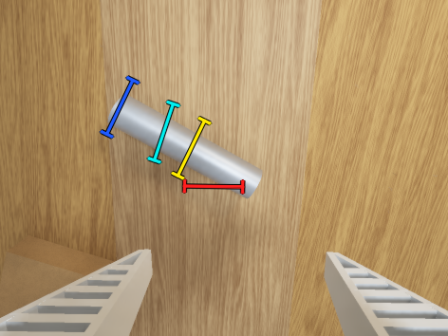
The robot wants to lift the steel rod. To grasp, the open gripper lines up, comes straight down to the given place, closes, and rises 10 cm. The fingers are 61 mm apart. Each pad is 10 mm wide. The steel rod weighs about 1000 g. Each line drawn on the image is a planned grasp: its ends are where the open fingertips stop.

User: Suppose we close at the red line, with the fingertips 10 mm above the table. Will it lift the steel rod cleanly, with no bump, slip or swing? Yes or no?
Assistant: No
